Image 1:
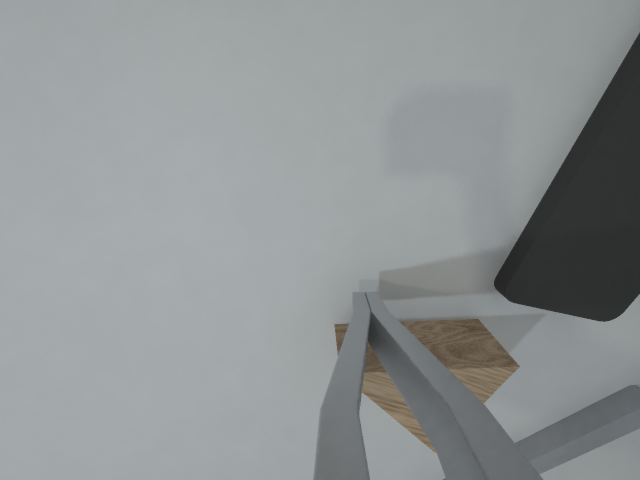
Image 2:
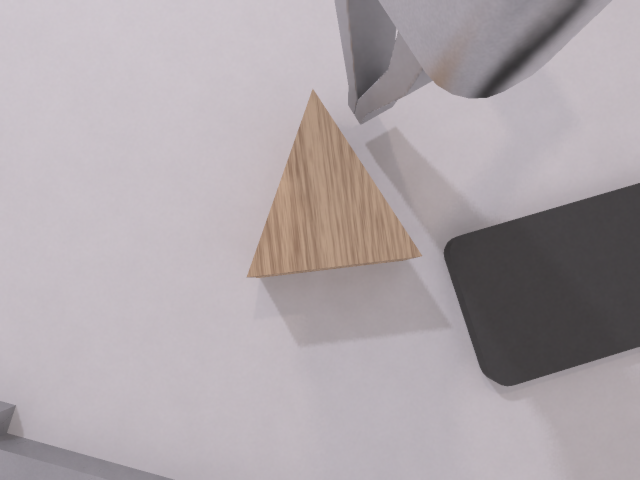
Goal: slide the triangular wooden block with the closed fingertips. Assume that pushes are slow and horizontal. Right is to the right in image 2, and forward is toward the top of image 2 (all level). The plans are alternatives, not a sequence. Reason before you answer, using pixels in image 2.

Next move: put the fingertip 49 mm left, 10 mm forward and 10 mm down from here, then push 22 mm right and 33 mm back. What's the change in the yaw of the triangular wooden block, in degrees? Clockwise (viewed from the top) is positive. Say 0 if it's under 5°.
Center of mass: [326, 212]
Path: [276, 95] to [317, 155]
Looking along the push, its line passes 14 mm left of the center of mass.
Pushing on the left turns it clockwise.
Answer: 26

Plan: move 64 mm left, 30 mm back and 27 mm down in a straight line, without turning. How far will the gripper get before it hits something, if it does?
Path of the gripper's tip: [370, 105] to [252, 177]
Height above the table: 17 mm to -10 mm
After 16 mm, a finger hits the triangular wooden block at [339, 130].
Answer: About 16 mm

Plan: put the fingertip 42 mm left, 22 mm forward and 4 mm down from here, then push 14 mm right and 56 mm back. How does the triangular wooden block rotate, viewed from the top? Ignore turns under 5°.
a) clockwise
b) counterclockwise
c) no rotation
Center of mass: [326, 212]
Path: [289, 68] to [316, 172]
The line of the push goes through the center of mass.
The fingertip meets that side 58° from head-on, so it slides along it, and the force ends up left of the center of mass.
That turns it clockwise.
Answer: a

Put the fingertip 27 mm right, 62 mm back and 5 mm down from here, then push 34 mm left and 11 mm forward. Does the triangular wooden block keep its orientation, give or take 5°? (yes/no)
Center of mass: [326, 212]
Path: [423, 227] to [356, 206]
Looking along the push, its line passes 9 mm right of the center of mass.
The fingertip meets that side 50° from head-on, so it slides along it, and the force ends up near the center of mass.
Answer: yes

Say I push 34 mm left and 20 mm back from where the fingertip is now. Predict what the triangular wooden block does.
Center of mass: [326, 212]
Path: [370, 105] to [303, 142]
Looking along the push, its line passes 36 mm right of the center of mass.
Pushing on the right turns it counterclockwise.
Answer: It slides, and turns counterclockwise by about 25° (seen from above).
